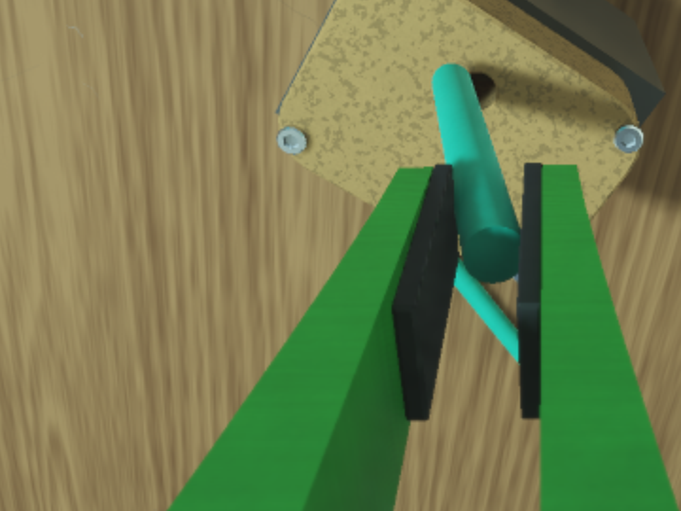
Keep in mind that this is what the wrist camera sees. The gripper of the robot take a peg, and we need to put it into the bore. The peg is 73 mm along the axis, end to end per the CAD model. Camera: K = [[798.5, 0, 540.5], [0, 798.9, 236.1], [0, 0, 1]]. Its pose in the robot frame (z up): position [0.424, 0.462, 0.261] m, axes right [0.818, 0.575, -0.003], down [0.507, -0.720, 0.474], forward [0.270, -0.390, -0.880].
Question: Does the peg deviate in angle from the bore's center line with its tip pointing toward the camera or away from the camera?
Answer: Away
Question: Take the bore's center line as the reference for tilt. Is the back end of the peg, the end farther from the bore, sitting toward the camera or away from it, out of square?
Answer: Toward the camera
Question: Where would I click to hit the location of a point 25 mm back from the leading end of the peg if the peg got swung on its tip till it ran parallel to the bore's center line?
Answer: (436, 126)
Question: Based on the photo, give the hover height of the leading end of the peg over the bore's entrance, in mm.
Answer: 7
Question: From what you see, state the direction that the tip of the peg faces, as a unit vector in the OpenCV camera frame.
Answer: [-0.17, -0.46, 0.87]
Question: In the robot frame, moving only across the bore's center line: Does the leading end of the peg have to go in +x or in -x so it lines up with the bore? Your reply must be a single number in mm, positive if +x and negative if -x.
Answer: 6
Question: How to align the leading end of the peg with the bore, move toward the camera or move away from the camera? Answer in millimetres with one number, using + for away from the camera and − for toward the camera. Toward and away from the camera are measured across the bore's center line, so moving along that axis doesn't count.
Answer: 3
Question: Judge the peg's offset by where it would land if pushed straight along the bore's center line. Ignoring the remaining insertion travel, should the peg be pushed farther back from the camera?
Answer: Yes.
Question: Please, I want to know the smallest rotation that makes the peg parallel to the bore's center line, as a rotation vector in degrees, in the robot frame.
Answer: [6, -8, 0]
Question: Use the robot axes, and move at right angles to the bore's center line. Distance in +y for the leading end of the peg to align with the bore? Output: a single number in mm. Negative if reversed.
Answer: -1
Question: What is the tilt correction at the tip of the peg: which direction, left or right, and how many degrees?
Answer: Right, 9.3°
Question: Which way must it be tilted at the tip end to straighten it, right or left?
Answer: right
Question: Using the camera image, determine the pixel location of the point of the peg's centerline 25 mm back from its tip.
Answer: (462, 124)
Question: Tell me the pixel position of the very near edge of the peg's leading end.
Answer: (456, 63)
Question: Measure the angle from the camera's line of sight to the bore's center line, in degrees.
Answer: 18.7
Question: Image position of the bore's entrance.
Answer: (477, 92)
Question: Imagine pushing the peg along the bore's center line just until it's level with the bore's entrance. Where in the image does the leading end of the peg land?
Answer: (455, 71)
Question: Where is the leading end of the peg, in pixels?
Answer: (451, 82)
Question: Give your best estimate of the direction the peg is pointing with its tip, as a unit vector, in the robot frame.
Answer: [-0.13, -0.11, -0.98]
